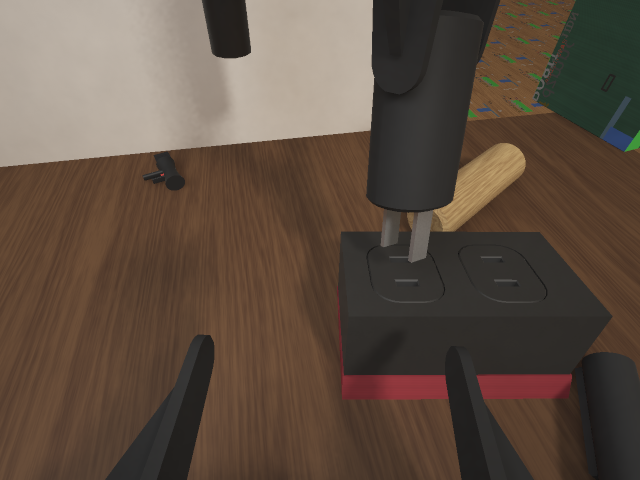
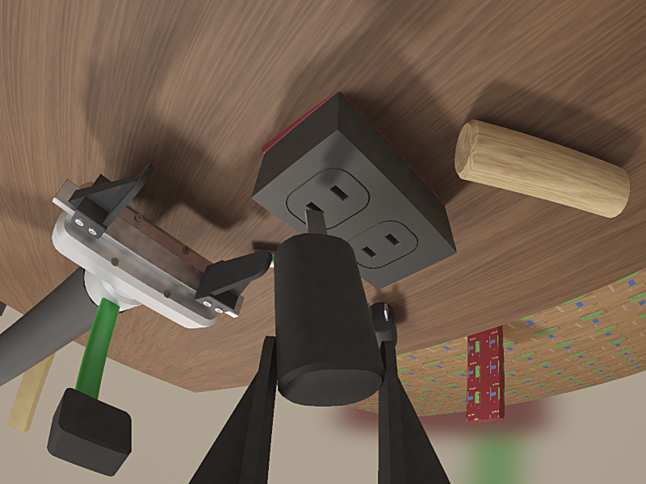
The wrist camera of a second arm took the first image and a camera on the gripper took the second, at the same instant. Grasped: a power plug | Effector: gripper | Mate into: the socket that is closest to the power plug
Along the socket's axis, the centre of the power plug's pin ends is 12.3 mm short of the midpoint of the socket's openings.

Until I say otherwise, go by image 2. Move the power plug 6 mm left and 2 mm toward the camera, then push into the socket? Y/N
No. That move goes the wrong way. Swing the power plug's rear end 9° left and 9° away from the camera, pivoting on its tip. Twist it 32° clockwise, as seen from its rear end. Shift the power plug 6 mm right and 2 mm toward the camera. Then push it straight in.

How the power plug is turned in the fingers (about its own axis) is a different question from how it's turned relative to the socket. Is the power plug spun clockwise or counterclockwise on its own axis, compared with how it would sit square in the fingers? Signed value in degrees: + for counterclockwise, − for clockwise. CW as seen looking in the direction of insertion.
-14
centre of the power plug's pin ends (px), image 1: (402, 252)
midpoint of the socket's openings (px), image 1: (403, 270)
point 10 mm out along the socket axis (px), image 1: (408, 248)
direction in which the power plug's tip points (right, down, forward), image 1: [-0.02, 0.91, 0.41]
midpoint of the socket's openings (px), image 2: (327, 201)
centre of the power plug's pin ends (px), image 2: (309, 225)
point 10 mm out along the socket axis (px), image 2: (326, 219)
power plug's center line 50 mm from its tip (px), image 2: (325, 340)
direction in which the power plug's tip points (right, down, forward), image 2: [-0.11, -0.64, 0.76]
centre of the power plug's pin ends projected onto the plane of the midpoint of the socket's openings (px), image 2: (312, 203)
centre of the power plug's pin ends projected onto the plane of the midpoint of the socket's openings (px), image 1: (397, 280)

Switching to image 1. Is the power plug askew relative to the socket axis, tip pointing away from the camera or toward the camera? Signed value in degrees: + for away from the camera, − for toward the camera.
-12

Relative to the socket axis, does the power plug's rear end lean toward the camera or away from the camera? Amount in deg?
away, 12°
